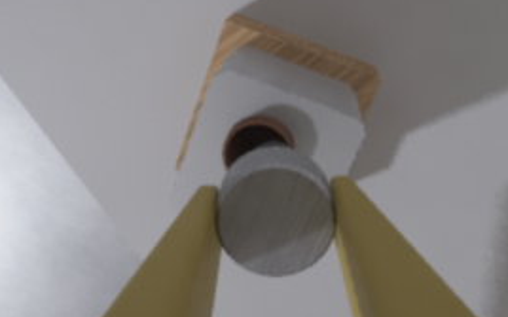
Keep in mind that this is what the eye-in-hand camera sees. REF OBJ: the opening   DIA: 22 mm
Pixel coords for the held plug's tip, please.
(273,167)

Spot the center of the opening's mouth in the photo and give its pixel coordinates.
(257,155)

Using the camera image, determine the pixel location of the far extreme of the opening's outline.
(251,185)

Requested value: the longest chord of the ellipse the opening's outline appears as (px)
65

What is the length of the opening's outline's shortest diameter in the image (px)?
62

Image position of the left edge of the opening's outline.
(226,148)

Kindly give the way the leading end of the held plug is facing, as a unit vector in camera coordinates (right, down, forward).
[0.04, -0.32, 0.94]

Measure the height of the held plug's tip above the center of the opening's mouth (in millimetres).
20.5

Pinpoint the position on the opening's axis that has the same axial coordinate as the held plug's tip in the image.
(252,175)

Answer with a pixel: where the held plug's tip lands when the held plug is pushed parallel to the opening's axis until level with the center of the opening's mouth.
(277,148)

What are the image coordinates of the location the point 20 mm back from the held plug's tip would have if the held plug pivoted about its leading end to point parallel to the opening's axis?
(269,190)

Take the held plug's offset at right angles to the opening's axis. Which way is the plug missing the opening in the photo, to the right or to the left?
It's missing it to the right.

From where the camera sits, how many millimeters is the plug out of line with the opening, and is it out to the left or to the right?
5.8 mm, to the right

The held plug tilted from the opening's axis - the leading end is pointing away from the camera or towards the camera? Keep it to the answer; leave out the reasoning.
Away

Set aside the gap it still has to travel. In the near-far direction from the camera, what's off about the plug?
It's too near the camera.

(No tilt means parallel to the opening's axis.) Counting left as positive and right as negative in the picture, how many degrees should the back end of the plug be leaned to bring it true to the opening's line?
3°

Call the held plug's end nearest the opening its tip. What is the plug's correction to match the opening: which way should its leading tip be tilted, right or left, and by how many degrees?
Right, 3 degrees
